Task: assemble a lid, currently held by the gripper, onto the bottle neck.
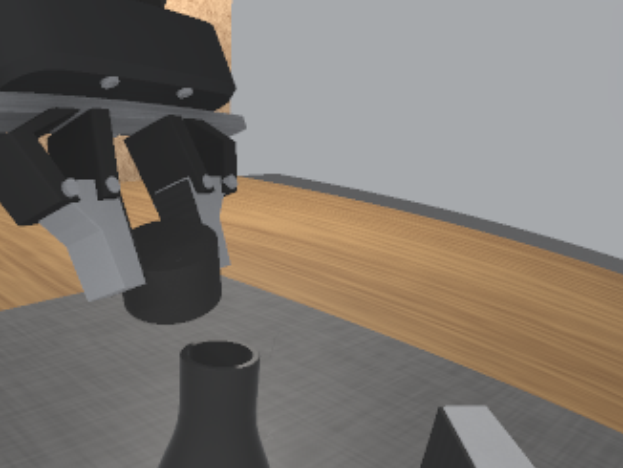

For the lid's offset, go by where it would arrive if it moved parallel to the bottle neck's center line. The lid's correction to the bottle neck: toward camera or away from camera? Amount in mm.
Toward camera, 5.7 mm.

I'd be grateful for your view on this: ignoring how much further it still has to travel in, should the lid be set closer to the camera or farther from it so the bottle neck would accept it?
closer

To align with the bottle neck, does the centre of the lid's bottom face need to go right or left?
right

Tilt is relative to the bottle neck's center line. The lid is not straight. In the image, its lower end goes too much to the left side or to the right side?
right

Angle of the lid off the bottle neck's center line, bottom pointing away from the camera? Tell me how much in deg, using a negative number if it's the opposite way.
16

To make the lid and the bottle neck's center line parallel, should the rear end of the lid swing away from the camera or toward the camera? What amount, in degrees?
away, 16°

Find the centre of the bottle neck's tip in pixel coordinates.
[220, 353]

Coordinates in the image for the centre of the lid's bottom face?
[172, 295]

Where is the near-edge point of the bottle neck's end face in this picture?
[221, 369]

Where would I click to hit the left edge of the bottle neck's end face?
[181, 352]

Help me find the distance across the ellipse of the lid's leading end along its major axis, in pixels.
98 px

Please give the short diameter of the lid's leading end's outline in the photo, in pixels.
55 px

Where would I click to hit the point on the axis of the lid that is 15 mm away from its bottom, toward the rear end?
[167, 252]

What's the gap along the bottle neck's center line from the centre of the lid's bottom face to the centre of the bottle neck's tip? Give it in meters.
0.0161 m

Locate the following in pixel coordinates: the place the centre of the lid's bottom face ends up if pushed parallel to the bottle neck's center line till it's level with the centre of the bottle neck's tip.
[172, 344]

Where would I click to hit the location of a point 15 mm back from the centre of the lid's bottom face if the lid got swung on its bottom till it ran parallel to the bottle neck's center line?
[173, 247]

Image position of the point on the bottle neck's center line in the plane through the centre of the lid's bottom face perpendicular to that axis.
[222, 302]
